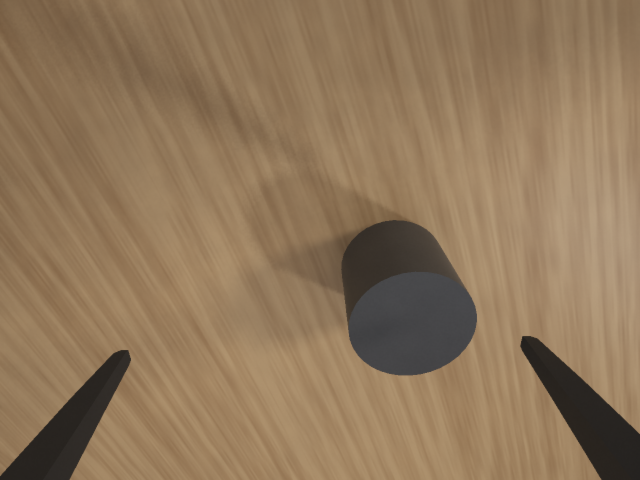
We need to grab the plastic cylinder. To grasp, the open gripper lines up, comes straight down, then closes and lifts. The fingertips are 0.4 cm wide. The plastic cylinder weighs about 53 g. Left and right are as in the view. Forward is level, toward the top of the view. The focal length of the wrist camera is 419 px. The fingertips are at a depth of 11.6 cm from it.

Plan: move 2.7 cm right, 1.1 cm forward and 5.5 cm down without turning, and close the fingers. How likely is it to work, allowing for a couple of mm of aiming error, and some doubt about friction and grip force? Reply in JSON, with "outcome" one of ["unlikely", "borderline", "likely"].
{"outcome": "unlikely"}

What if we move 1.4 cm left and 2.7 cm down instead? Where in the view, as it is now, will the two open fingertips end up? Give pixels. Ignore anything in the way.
(119, 300) and (443, 288)

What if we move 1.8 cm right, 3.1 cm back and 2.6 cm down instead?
(223, 372) and (519, 362)
